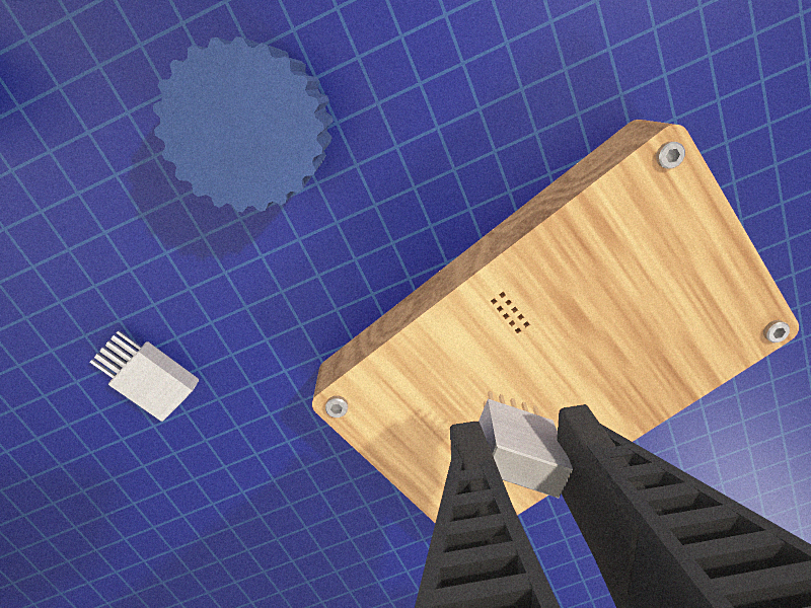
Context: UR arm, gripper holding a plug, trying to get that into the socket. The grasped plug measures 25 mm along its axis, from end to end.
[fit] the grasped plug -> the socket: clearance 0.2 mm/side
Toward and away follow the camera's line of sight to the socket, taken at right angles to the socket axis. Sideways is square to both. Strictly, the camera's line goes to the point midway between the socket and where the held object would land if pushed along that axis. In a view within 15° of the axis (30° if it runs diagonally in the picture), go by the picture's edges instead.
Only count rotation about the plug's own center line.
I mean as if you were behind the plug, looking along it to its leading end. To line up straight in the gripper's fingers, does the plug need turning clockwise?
No
